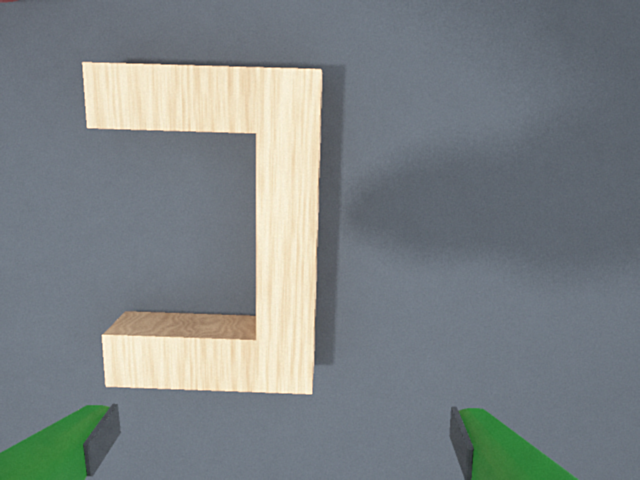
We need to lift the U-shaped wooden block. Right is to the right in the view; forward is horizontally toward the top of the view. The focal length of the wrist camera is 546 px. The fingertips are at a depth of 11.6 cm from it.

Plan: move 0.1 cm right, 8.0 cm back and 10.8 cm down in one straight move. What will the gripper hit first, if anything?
Nothing

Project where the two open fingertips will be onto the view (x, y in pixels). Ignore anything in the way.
(229, 444) and (389, 446)

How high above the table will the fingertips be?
5.4 cm
